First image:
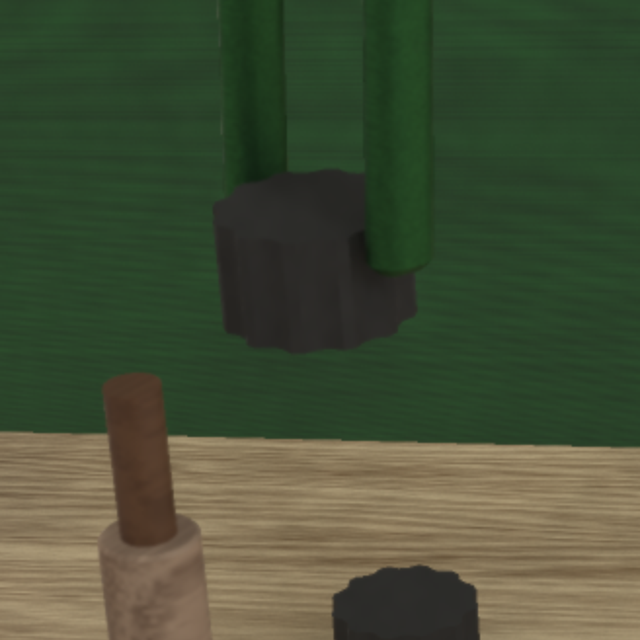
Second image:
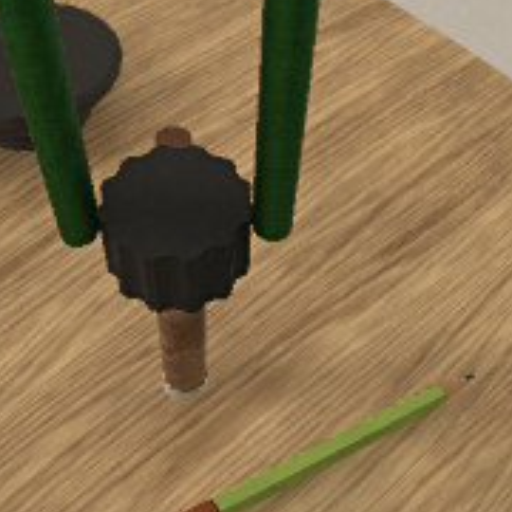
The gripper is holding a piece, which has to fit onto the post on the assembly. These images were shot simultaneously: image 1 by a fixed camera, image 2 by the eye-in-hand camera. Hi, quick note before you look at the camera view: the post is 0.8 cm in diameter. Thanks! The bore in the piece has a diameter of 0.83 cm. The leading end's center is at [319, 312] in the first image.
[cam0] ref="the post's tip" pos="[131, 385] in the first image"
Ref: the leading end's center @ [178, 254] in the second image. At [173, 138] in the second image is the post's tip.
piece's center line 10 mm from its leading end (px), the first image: [314, 247]
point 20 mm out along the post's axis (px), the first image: [116, 248]
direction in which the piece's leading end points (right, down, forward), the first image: [0.07, 0.91, 0.40]
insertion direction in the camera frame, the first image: [0.07, 0.92, 0.38]
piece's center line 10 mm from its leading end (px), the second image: [176, 221]
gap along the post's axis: 0.4 mm
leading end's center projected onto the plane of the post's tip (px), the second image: [178, 255]
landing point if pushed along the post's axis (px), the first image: [319, 314]
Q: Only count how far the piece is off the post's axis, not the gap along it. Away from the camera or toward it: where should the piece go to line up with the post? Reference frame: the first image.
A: Toward it
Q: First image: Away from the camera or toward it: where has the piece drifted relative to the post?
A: Away from it
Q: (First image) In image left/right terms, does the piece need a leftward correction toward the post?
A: Yes
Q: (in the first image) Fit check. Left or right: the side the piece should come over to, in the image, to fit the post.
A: Left
